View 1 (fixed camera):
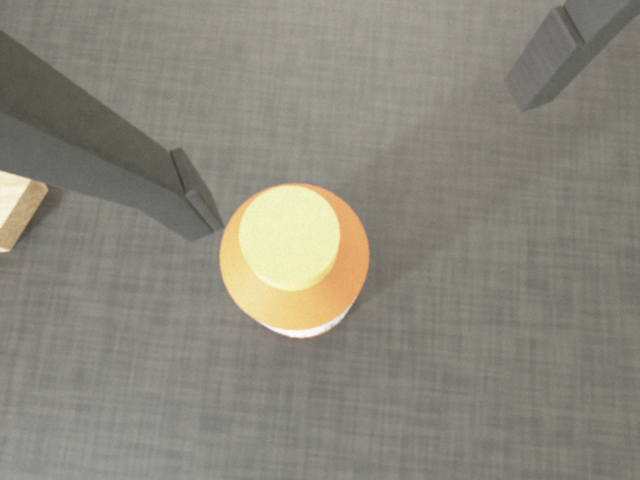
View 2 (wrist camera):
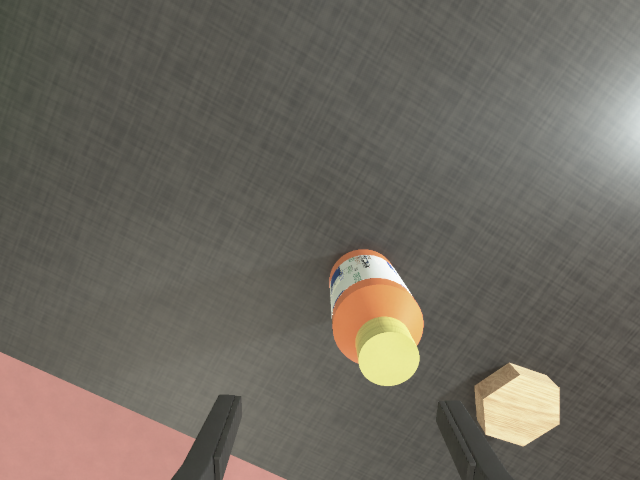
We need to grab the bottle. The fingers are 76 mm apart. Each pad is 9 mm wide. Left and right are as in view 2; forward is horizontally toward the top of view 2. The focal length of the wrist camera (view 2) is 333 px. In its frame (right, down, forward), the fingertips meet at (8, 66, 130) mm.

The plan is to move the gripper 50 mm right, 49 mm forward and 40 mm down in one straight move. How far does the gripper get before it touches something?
All the way

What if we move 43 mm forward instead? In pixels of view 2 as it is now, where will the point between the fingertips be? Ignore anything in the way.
(341, 306)

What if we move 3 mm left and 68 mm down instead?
(328, 323)

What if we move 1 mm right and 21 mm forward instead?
(342, 361)

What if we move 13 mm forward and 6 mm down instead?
(339, 369)

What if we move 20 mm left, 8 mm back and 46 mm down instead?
(296, 357)

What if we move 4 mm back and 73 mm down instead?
(332, 326)
